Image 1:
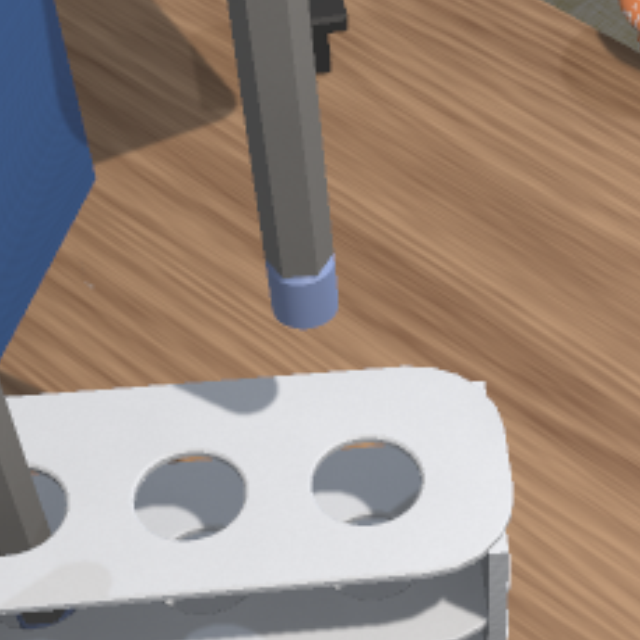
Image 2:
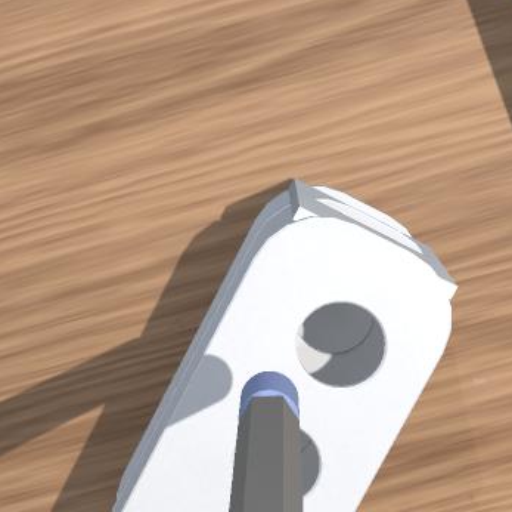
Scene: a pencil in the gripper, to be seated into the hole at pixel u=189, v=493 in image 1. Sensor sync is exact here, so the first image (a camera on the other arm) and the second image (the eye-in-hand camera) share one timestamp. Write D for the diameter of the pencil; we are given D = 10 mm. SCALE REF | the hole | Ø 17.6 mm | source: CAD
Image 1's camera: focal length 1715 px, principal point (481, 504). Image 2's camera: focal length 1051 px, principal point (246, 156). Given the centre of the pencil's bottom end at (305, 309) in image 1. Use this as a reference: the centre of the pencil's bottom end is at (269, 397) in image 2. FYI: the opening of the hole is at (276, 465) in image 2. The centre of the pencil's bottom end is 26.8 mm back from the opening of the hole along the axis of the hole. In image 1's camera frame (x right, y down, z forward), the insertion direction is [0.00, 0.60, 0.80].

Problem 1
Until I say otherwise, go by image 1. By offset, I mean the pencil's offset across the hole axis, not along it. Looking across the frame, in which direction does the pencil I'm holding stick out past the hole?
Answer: To the right.

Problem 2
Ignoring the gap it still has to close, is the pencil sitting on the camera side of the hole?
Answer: No

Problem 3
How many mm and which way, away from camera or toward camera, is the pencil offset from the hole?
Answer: 10.3 mm away from the camera.

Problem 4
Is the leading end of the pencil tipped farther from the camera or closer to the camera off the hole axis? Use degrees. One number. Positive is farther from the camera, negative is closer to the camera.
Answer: -1
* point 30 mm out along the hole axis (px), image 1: (161, 368)
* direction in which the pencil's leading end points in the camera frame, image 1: [0.00, 0.61, 0.79]
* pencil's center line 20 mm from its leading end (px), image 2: (268, 443)
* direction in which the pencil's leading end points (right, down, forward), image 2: [0.03, -0.13, 0.99]
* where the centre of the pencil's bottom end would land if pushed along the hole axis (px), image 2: (269, 348)
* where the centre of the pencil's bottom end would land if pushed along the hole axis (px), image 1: (318, 422)

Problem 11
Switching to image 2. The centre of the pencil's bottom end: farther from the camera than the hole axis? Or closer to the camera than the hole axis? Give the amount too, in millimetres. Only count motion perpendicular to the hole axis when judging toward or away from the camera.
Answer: 24.4 mm closer

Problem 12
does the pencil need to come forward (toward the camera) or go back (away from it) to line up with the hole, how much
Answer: back, 24.4 mm
